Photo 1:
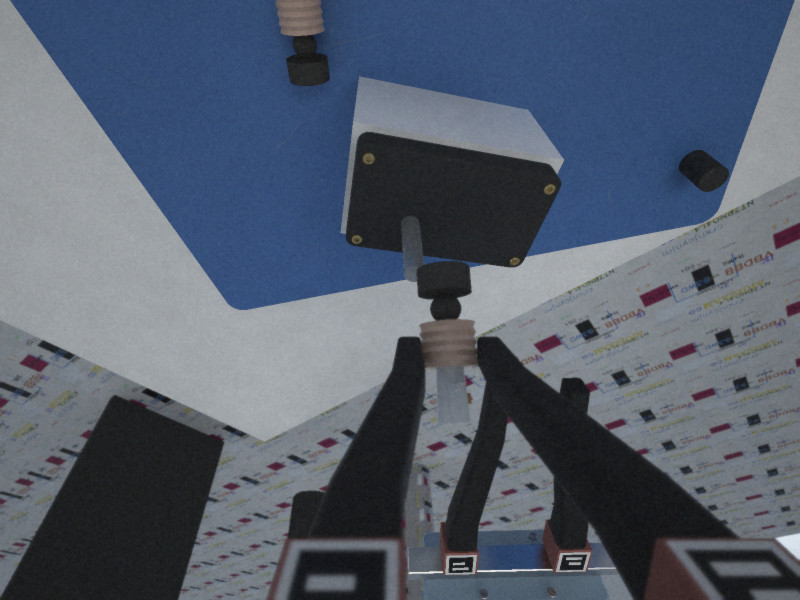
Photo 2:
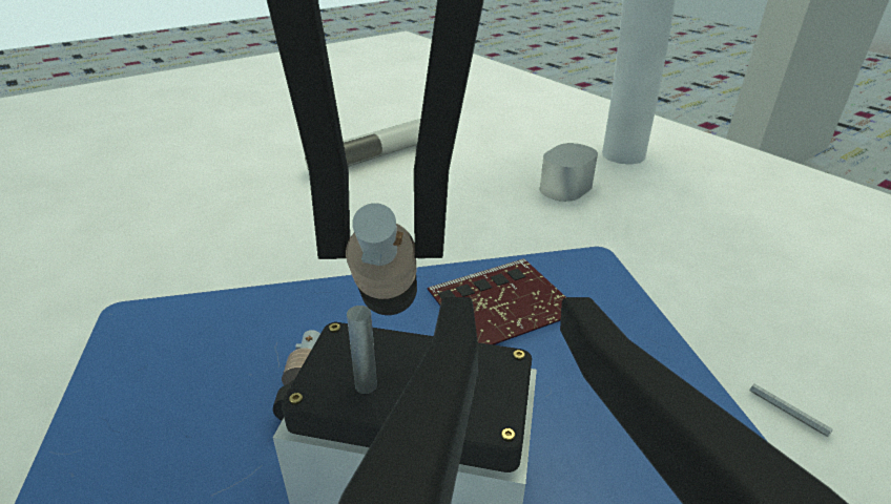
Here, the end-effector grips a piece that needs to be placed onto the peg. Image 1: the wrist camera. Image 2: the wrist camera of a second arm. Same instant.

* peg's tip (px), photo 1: [414, 274]
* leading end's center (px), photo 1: [442, 268]
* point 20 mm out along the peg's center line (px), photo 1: [417, 308]
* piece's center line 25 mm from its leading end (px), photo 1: [447, 333]
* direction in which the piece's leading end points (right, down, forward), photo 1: [-0.05, -0.98, 0.20]
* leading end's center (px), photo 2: [388, 288]
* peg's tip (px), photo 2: [358, 313]
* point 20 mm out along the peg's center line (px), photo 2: [354, 266]
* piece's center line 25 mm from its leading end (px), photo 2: [383, 263]
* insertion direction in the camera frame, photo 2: [-0.01, 0.83, 0.56]
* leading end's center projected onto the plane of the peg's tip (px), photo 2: [389, 300]
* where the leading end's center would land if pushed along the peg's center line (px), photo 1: [441, 259]

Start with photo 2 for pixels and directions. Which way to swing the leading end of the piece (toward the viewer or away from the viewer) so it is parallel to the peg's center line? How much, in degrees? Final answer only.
34.3° toward

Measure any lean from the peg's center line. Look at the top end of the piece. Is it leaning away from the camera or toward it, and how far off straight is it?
Toward the camera, 34.3 degrees

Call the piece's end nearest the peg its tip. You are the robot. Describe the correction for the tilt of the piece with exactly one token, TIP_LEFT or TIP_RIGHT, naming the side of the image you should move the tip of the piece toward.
TIP_LEFT

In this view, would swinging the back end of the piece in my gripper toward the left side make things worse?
Yes

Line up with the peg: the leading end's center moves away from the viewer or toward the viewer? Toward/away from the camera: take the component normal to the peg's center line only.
toward

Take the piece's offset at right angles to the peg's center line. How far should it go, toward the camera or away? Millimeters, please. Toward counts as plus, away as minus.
+5.4 mm
